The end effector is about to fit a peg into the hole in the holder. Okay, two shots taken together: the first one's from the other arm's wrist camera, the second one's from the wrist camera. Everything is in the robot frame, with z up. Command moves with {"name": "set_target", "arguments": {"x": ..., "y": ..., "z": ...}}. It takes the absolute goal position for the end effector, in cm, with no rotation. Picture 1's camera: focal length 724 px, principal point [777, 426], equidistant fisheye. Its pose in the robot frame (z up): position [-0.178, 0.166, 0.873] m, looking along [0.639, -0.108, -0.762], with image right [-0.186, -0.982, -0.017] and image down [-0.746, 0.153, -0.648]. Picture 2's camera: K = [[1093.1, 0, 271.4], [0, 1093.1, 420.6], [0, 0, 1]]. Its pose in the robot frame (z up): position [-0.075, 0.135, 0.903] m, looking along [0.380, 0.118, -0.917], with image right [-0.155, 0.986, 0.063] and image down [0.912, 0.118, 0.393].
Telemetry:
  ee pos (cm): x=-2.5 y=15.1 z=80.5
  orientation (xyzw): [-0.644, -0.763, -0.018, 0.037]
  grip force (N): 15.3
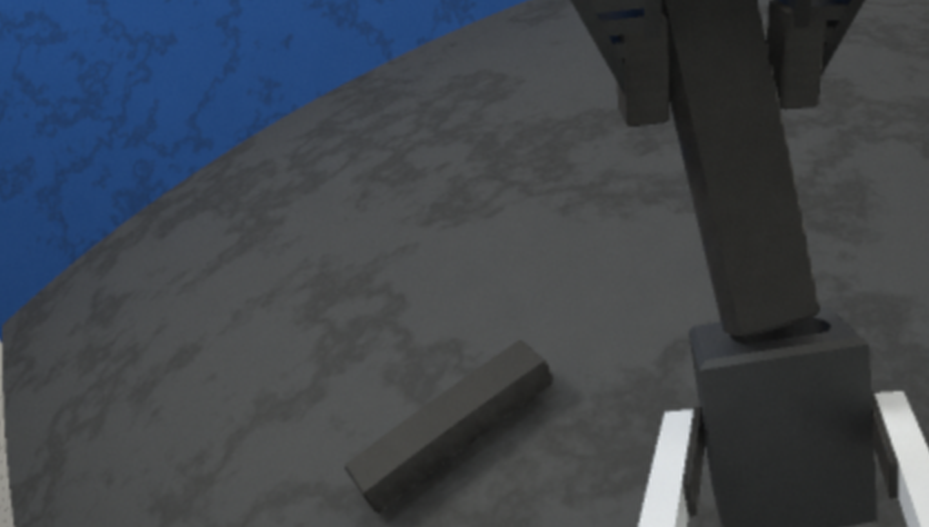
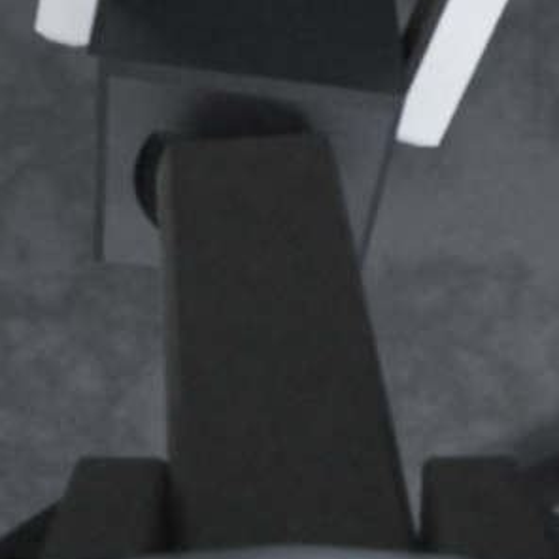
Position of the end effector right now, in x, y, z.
x=-2.5 y=15.1 z=80.5
